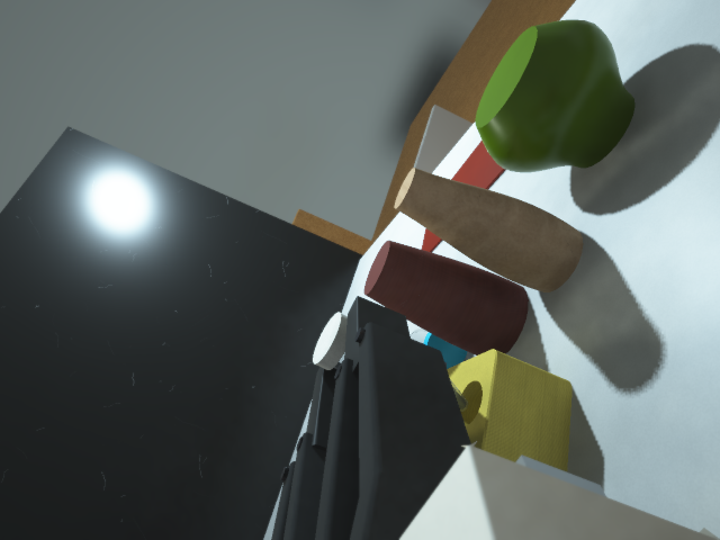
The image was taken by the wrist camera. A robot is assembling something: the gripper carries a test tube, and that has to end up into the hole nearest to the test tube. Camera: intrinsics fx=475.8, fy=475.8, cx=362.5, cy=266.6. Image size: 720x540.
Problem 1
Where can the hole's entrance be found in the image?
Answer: (469, 402)
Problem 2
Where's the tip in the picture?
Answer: (464, 405)
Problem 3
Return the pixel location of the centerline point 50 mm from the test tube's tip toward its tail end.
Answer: (368, 358)
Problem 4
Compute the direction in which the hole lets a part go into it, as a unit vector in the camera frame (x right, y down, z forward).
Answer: [0.91, 0.39, 0.16]
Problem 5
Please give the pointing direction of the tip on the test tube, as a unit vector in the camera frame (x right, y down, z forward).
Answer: [0.85, 0.47, 0.24]
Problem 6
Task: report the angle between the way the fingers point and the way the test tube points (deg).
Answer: 88°
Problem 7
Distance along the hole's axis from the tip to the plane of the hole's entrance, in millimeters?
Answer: 1.9 mm
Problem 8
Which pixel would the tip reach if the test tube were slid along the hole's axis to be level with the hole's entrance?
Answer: (468, 407)
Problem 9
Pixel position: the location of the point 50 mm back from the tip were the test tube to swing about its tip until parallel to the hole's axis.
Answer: (362, 365)
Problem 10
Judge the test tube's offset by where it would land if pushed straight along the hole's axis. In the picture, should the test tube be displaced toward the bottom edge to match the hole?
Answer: No
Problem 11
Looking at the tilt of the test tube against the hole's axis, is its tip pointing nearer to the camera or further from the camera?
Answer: further
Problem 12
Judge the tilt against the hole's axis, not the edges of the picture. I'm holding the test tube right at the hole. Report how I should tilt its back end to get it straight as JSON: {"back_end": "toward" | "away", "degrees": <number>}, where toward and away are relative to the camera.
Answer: {"back_end": "away", "degrees": 5}
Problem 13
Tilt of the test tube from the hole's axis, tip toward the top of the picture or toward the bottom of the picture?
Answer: down
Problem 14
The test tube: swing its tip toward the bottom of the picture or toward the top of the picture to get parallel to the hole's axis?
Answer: up
